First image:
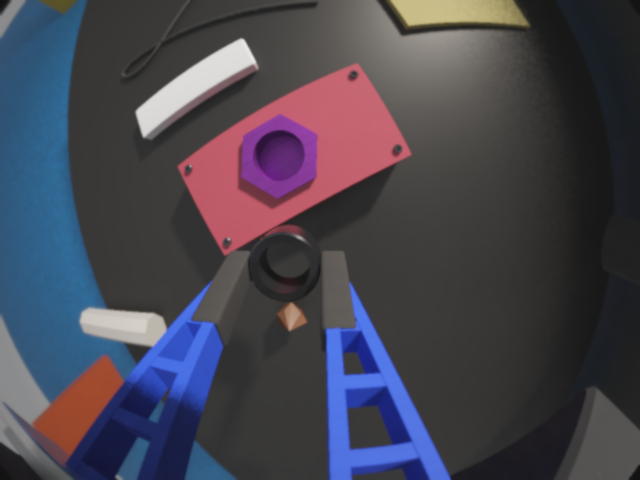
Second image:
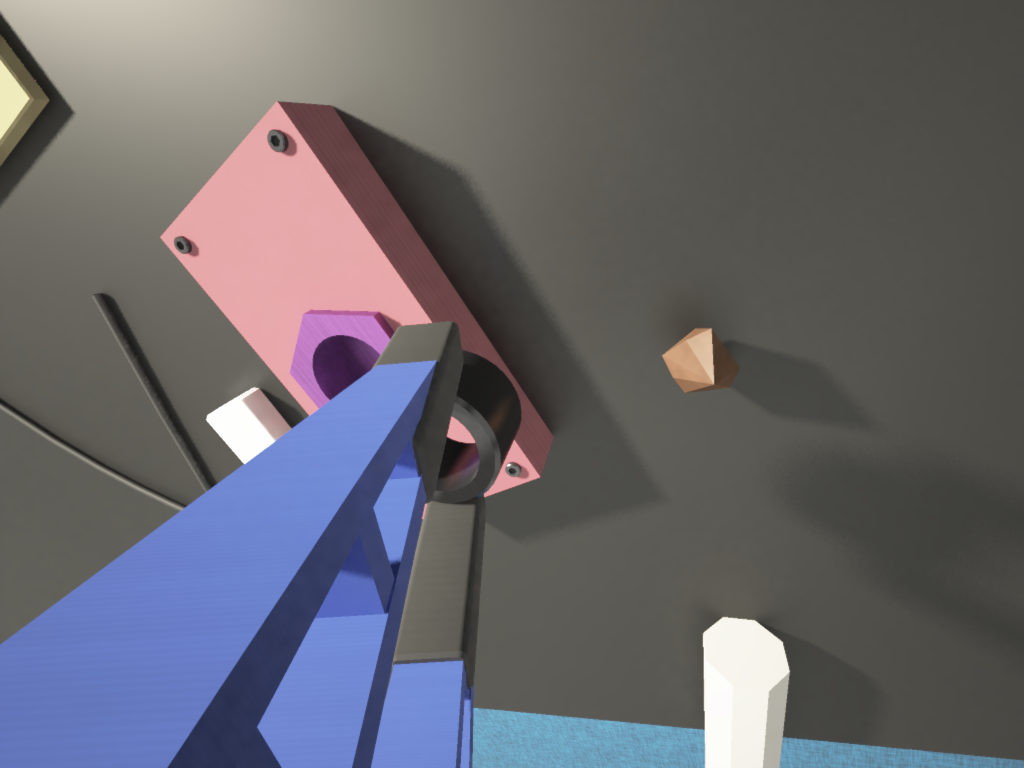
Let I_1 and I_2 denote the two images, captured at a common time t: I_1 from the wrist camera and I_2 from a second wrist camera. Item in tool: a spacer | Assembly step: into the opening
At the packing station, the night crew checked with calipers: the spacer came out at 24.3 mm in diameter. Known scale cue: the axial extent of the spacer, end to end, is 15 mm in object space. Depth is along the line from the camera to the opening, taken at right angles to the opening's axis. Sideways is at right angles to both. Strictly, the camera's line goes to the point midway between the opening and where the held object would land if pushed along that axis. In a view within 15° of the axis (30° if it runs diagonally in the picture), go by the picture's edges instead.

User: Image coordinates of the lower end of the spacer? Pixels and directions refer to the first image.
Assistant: (289, 256)

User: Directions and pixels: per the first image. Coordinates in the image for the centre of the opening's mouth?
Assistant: (278, 155)

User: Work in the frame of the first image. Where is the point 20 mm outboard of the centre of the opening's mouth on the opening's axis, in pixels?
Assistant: (269, 148)

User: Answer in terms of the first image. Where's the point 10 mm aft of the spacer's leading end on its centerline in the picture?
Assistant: (285, 264)

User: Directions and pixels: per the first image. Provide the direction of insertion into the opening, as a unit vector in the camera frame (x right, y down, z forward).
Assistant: [0.00, -0.20, 0.98]

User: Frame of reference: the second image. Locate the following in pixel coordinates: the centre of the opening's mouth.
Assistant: (352, 377)

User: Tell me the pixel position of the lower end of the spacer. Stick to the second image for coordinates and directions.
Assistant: (461, 406)

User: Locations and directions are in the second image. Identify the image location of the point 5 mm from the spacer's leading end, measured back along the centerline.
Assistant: (452, 419)

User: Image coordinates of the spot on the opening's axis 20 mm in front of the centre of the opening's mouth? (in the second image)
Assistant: (305, 415)

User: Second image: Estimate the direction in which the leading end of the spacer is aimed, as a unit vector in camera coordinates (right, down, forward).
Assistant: [0.26, -0.46, 0.85]

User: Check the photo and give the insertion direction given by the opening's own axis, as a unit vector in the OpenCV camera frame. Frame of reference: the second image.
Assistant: [0.26, -0.46, 0.85]

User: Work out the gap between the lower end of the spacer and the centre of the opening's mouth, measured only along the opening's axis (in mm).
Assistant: 23.9

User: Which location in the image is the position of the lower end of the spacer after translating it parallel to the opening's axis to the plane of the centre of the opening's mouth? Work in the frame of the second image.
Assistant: (496, 356)

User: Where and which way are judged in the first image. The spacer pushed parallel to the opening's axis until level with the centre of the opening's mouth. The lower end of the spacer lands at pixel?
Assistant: (295, 243)

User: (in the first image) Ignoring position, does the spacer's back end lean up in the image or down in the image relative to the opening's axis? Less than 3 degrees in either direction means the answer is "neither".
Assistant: neither

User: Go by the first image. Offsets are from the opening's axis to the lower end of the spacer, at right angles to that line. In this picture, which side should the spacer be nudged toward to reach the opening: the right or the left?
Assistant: It should be nudged toward the left.

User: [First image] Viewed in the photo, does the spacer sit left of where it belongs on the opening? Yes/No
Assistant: No

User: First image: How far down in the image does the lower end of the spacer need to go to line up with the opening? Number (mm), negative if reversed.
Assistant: -42.0

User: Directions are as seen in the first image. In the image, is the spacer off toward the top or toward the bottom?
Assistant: Bottom
